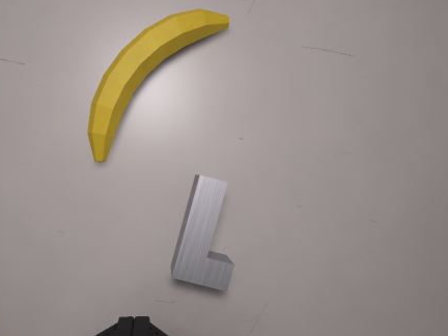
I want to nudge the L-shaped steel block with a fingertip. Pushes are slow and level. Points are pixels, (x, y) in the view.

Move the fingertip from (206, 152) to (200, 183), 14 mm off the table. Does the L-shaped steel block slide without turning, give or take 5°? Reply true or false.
true
